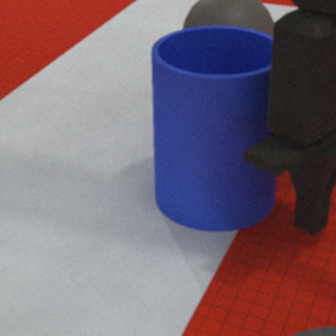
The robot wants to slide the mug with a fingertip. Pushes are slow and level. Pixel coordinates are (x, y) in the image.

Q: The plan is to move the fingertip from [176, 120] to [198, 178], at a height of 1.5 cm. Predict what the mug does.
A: It slides, and turns counterclockwise by about 50° (seen from above).

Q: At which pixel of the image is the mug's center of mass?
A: [226, 134]
